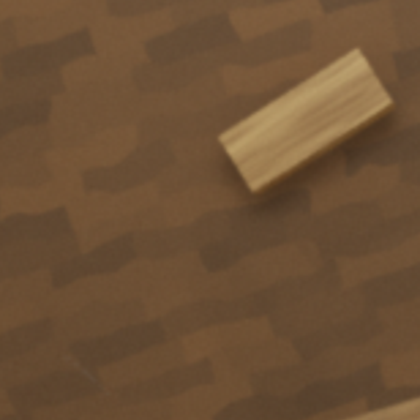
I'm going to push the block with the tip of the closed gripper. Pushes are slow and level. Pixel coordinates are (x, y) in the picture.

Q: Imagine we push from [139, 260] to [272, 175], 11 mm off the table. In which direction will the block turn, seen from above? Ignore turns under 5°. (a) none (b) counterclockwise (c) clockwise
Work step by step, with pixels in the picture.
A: In the picture, it goes mostly right.
The center of mass is at [308, 122].
The push's line passes below the center of mass.
Pushing right, below the center of mass, turns it counterclockwise.
Answer: b
